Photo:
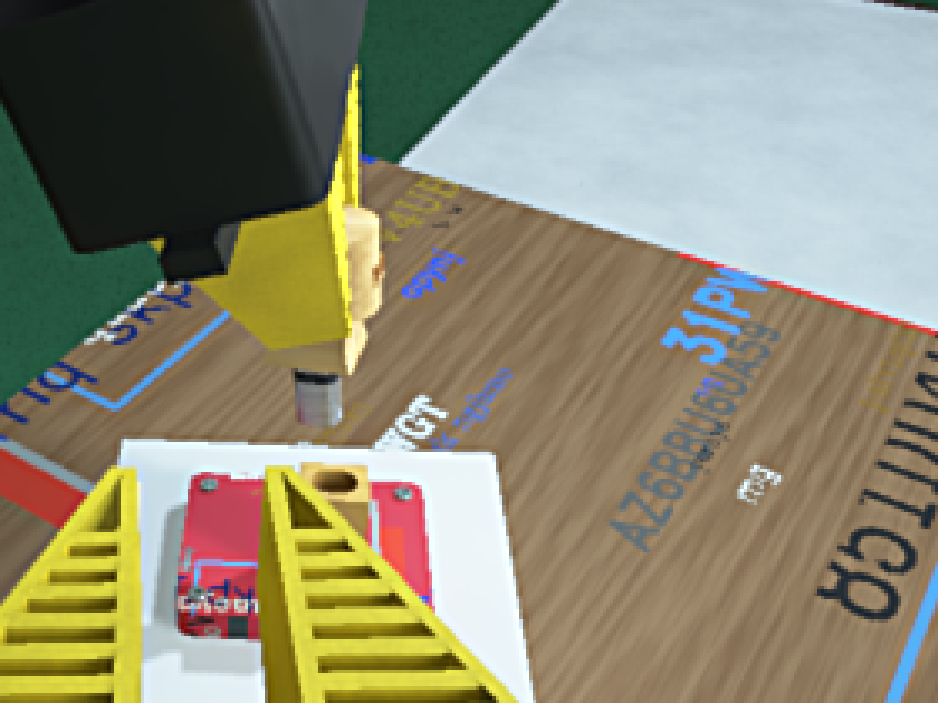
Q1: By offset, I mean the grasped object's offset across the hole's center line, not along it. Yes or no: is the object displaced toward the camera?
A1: No
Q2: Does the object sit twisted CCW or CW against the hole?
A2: It sits twisted 16° CW.
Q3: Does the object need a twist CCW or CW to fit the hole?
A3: It needs a 16° twist CCW.
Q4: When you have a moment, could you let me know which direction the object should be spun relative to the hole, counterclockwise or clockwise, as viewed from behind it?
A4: Counterclockwise
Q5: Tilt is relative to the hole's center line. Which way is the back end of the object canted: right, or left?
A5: It's canted left.
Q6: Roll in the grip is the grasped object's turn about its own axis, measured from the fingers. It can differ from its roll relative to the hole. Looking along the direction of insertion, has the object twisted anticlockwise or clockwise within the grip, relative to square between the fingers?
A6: clockwise
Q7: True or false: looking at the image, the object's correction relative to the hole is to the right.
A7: True
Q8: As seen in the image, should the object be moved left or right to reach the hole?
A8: Right
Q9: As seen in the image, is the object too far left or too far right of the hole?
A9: Too far left
